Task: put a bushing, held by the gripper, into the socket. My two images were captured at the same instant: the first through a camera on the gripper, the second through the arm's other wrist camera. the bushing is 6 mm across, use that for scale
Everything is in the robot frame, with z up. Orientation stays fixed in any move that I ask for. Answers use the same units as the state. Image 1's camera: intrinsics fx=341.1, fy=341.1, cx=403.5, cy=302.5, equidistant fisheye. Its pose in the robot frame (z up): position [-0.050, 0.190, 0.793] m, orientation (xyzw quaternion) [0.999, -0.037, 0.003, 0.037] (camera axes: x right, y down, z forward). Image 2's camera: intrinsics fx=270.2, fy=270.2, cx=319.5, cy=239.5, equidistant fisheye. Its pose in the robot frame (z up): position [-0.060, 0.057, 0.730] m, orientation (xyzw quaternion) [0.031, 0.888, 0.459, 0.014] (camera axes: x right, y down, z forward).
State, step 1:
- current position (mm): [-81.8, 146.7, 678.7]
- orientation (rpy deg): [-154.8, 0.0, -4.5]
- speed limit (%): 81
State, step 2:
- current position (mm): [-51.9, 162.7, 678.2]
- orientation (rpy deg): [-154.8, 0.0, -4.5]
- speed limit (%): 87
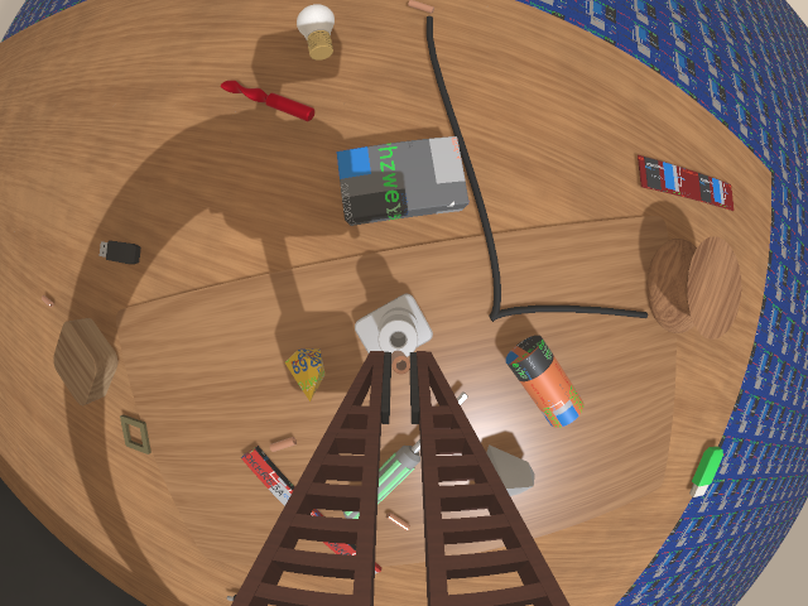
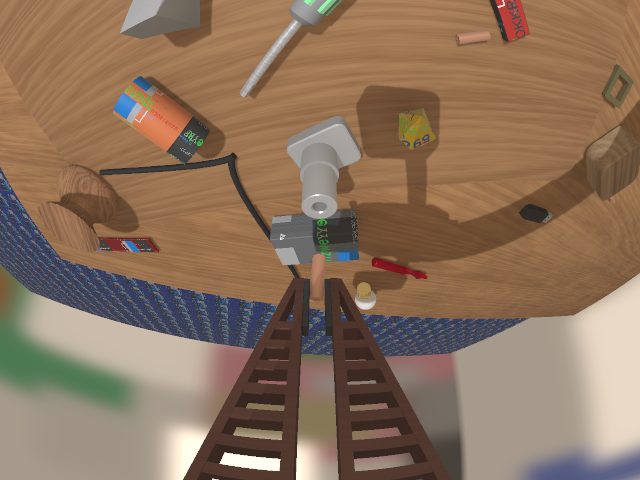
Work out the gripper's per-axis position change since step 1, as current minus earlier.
[29.9, 16.0, -0.5]
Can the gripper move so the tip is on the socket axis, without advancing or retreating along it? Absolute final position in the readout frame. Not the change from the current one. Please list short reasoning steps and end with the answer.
Now at [-51.9, 162.7, 678.2]
Move by [0.0, 1.4, 0.0]
x: -51.9 + 0.0 = -51.9
y: 162.7 + 1.4 = 164.1
z: 678.2 + 0.0 = 678.2
So: [-51.9, 164.1, 678.2]
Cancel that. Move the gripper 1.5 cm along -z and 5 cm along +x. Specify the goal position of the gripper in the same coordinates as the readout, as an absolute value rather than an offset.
[-1.9, 162.7, 663.2]
